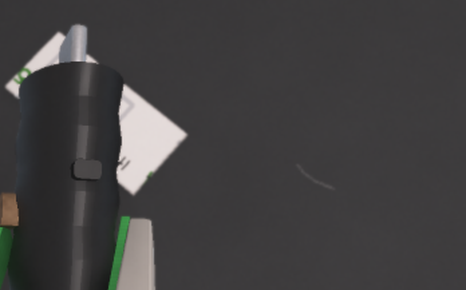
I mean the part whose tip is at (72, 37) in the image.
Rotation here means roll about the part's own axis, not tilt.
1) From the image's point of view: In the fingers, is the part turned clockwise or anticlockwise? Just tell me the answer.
clockwise
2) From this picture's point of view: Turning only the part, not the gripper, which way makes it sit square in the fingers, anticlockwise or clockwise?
anticlockwise
